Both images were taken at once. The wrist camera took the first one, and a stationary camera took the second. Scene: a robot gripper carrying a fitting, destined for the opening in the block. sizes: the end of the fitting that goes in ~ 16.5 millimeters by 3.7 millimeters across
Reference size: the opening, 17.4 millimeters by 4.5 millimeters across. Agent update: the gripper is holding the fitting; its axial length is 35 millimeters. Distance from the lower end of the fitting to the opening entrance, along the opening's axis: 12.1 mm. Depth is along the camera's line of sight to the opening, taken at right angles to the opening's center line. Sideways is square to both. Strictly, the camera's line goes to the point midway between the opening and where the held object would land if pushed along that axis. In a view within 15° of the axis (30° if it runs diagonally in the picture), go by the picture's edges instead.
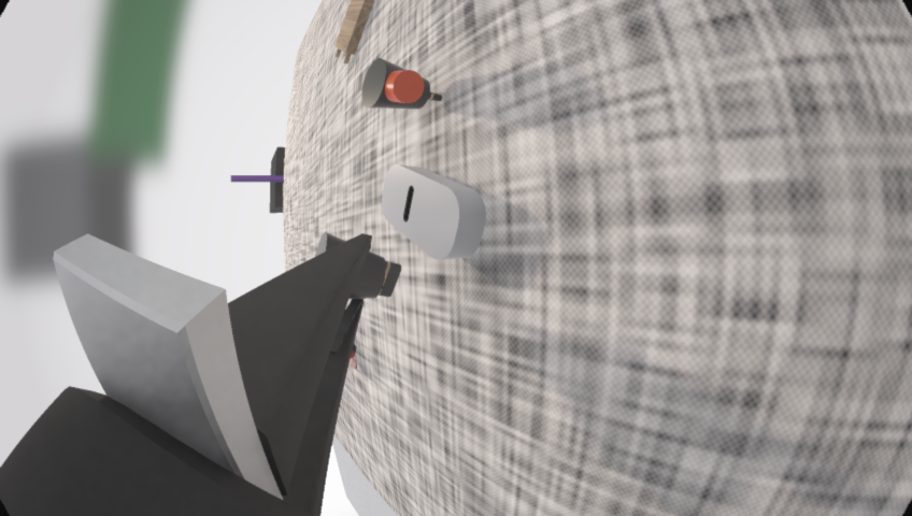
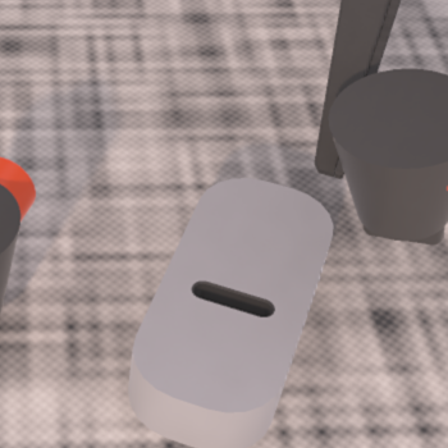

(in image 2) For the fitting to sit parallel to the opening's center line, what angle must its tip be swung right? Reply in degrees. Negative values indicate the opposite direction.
-12
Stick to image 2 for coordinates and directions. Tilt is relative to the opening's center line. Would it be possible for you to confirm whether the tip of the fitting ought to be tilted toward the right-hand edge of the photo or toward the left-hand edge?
It ought to be tilted toward the left-hand edge.
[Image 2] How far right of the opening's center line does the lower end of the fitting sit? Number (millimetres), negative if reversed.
29.9
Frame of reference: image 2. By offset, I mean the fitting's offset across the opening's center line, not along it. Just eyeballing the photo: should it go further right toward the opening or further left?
It should go further left.
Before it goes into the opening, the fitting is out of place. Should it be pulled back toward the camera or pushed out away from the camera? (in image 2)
Pulled back
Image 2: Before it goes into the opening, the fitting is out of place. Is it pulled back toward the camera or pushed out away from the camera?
Pushed out
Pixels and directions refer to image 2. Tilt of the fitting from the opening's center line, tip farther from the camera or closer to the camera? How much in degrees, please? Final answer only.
11° farther
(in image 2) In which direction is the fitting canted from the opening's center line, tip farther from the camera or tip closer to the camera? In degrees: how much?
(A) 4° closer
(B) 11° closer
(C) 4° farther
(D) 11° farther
D
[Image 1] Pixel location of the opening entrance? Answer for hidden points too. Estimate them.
(408, 203)
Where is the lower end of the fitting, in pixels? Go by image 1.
(395, 281)
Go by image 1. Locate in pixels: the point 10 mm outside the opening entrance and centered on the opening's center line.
(389, 203)
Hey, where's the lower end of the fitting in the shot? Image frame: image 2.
(402, 233)
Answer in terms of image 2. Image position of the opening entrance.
(232, 298)
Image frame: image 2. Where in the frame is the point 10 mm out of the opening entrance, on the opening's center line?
(239, 267)
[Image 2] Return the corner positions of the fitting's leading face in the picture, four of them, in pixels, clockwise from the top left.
(367, 222), (442, 233), (439, 246), (363, 234)
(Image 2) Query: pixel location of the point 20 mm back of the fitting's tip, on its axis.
(404, 171)
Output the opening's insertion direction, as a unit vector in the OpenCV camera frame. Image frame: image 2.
[-0.01, 0.66, 0.75]
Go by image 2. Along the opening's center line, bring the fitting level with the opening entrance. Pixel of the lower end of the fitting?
(388, 272)
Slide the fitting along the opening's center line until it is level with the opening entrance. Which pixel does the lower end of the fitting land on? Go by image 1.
(418, 278)
